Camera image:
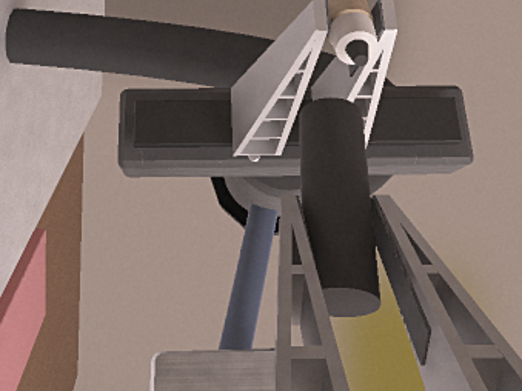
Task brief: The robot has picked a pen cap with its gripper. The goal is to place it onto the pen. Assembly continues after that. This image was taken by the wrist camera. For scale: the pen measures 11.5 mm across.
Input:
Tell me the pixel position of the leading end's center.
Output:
[330, 115]
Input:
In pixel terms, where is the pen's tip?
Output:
[361, 60]
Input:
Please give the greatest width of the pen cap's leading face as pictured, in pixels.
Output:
63 px
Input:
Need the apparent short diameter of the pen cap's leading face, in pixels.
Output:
36 px
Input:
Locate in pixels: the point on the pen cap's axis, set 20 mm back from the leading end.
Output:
[334, 186]
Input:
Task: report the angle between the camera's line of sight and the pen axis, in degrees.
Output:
41 deg
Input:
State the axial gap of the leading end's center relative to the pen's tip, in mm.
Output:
2.9 mm
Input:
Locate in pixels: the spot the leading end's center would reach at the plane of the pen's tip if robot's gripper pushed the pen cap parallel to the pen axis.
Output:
[328, 107]
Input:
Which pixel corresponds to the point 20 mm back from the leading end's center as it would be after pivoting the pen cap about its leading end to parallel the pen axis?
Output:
[346, 177]
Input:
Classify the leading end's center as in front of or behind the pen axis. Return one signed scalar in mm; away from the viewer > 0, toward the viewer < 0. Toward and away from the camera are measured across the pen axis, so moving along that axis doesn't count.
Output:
12.4
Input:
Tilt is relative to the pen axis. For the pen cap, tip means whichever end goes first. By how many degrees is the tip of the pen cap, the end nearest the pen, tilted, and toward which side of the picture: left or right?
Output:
9° to the right
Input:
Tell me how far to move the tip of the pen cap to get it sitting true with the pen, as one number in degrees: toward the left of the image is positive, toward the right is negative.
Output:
9°
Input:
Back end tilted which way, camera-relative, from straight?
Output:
Away from the camera.
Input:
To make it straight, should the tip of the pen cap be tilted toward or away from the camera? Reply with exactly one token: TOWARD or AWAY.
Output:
AWAY
